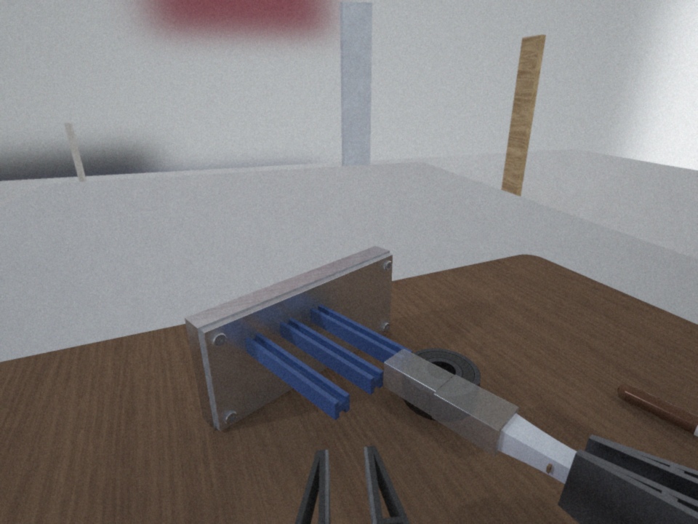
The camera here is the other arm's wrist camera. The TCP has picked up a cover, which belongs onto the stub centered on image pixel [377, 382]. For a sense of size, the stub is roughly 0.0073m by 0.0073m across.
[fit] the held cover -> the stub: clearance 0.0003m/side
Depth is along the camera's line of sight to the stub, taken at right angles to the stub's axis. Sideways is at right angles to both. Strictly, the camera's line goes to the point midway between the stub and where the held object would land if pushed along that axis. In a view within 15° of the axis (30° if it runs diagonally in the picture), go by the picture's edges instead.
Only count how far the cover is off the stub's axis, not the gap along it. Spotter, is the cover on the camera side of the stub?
No
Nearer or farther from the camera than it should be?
farther
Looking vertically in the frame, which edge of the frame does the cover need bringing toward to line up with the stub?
The bottom edge
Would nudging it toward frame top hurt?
Yes
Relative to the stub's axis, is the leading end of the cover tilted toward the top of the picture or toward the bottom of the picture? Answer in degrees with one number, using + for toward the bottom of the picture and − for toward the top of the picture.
0.0
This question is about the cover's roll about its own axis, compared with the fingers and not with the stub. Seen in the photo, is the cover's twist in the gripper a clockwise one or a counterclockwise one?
It's a counterclockwise twist.
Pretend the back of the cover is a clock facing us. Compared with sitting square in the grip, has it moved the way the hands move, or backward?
It has moved backward, 19.5°.
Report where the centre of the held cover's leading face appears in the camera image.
[393, 367]
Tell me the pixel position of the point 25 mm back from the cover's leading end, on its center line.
[447, 397]
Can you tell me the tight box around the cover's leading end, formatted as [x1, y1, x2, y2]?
[383, 347, 403, 387]
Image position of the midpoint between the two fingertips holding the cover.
[575, 468]
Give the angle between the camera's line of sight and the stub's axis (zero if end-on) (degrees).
59.6
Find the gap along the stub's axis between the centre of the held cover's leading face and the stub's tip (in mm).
1.0
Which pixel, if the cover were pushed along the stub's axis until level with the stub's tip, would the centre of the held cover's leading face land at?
[391, 366]
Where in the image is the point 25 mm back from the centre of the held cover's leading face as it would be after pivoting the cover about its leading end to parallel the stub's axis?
[447, 397]
